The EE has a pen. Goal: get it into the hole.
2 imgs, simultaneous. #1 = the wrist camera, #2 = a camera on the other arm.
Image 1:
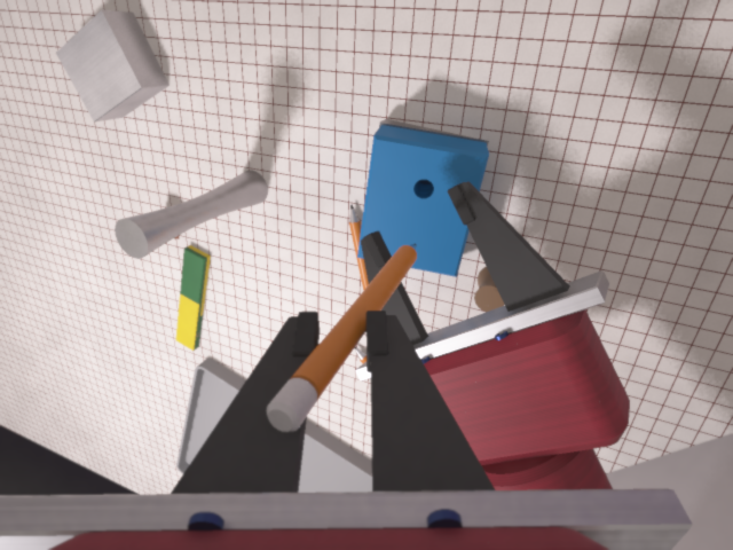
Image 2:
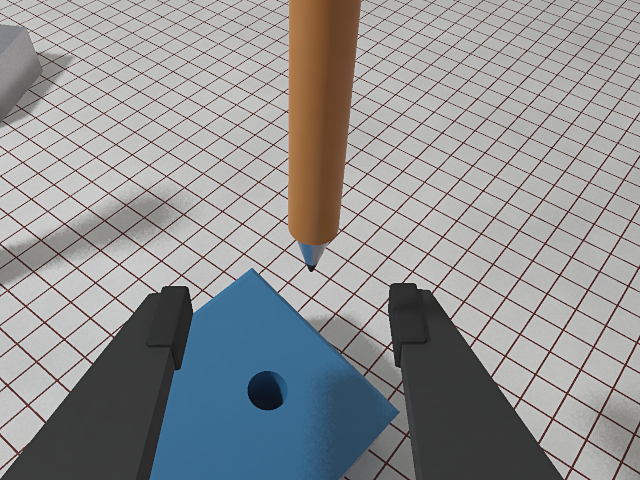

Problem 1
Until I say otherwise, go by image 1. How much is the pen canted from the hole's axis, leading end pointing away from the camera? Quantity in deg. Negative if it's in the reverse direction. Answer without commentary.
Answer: +1
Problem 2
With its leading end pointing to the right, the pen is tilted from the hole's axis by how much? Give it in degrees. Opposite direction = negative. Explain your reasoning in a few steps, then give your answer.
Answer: Leading end at (415, 244)
50 mm back along its center line: (365, 308)
If it were straight, that would be at (400, 319)
The difference has a component of 36.1 px to the left
At about 3.68 px/mm, that's 36.1 / 3.68 = 9.8 mm
Its rear end leans asin(9.8 / 50) = 11° that way, so its leading end points to the right
Answer: +11
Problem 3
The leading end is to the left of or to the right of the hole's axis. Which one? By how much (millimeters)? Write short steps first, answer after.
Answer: Leading end at (415, 244), hole at (423, 189)
Gap along the axis ≈ 63.5 mm
Pushed straight in, it lands at (425, 191)
Its miss has a component of 2.0 px to the right
Scale that way ≈ 2.07 px/mm
Offset = 2.0 / 2.07 = 1.0 mm
Answer: 1.0 mm right
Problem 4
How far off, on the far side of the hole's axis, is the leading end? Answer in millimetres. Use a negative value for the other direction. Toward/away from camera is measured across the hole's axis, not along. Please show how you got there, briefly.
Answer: Image 1: leading end at (415, 244), hole at (423, 189)
Image 2: leading end at (311, 270), hole at (267, 390)
Let g be the gap along the axis, d the offset away from image 1's camera, and s the offset to the right in image 1
s ≈ 1.0 mm
In image 1 it looks 20.0 mm out along the axis: 0.3 g + 0.95 d - 0.01 s = 20.0
In image 2 it looks 19.3 mm out along the axis: 0.32 g - 0.84 d - 0.45 s = 19.3
Solving: g = 64.0 mm, d = 0.9 mm
Answer: +0.9
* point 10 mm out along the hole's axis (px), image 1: (422, 195)
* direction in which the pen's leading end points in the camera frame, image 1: [0.36, -0.41, 0.84]
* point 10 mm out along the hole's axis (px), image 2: (272, 376)
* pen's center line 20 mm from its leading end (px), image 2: (316, 177)
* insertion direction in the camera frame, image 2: [-0.18, 0.52, 0.84]
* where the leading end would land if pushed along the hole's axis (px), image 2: (267, 395)
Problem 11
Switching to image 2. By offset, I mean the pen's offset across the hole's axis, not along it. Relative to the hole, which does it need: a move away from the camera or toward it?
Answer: away
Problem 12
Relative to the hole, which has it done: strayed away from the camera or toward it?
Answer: toward
